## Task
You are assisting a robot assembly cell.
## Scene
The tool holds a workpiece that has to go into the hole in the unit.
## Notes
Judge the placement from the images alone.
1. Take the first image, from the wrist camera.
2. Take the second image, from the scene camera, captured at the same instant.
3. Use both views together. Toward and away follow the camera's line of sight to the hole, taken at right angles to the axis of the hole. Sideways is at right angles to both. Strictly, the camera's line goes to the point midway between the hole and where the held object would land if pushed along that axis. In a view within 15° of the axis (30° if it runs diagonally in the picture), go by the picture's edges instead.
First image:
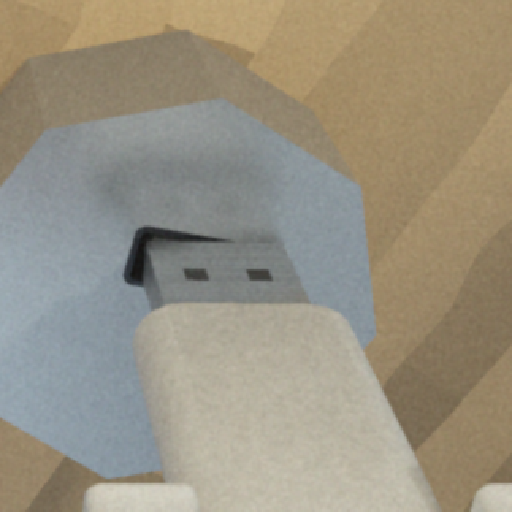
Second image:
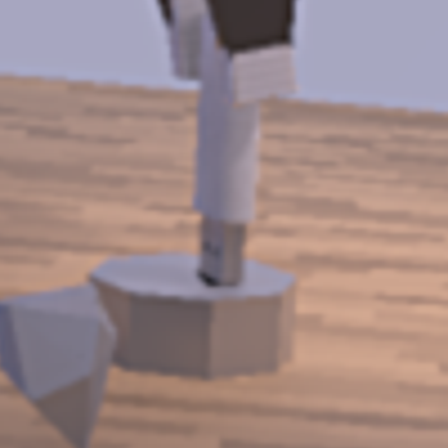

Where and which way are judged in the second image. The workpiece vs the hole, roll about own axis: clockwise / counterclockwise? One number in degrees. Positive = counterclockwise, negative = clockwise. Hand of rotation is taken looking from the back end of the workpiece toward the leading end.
+11
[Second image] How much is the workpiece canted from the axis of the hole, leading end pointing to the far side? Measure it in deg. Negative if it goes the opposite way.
-1
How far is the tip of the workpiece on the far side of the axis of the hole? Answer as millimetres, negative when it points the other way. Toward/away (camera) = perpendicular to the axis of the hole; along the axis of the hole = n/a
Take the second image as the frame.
-0.4
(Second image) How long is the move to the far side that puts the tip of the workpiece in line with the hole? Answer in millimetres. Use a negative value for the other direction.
+0.4
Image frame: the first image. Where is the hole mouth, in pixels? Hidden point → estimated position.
(203, 267)
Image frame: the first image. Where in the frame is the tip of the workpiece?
(212, 262)
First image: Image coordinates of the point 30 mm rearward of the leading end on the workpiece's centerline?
(296, 488)
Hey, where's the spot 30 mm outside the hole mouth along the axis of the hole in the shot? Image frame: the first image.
(292, 494)
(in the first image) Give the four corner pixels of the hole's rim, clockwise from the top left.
(142, 230), (279, 255), (263, 302), (128, 278)
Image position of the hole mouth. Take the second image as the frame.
(216, 279)
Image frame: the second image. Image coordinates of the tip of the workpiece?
(220, 278)
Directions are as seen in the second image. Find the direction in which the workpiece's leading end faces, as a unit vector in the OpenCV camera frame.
[-0.09, 0.97, 0.21]
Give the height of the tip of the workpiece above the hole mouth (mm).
0.3 mm
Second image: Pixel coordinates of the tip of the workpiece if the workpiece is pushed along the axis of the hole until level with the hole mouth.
(220, 279)
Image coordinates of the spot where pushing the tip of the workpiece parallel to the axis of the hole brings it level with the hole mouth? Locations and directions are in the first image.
(211, 261)
